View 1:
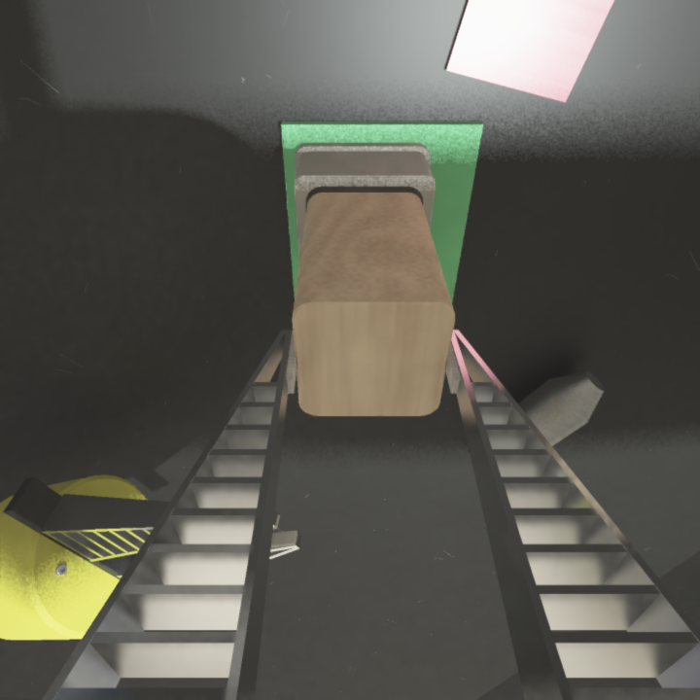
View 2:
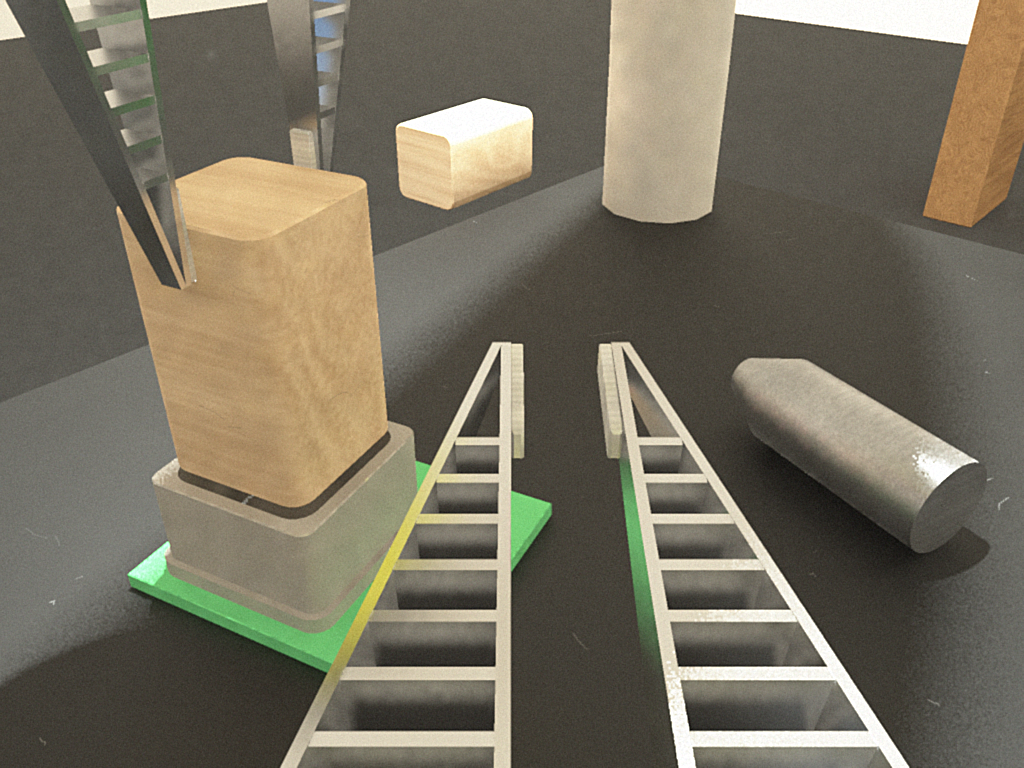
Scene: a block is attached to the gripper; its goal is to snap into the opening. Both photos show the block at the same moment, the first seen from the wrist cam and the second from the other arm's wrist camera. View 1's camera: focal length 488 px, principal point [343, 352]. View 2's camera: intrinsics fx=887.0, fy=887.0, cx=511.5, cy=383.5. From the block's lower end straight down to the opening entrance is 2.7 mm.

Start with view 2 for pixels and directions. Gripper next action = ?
It's lined up and straight, so guide it straight in.
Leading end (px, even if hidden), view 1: [363, 244]
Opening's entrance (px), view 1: [363, 241]
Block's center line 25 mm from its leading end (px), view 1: [365, 278]
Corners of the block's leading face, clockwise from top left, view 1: [308, 193], [421, 193], [411, 289], [312, 289]
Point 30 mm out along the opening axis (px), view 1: [365, 281]
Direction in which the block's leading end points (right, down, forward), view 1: [0.00, -0.65, 0.76]
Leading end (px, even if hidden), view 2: [286, 445]
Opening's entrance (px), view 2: [287, 453]
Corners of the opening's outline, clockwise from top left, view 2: [166, 475], [275, 394], [399, 432], [302, 525]
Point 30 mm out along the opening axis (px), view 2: [272, 358]
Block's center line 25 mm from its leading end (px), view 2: [273, 366]
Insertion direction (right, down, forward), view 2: [0.00, 0.85, 0.53]
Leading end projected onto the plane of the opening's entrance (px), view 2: [288, 453]
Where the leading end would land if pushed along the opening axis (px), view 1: [363, 241]
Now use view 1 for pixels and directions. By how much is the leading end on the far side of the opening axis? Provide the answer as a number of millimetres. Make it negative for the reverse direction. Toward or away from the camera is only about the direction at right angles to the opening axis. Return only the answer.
0.2
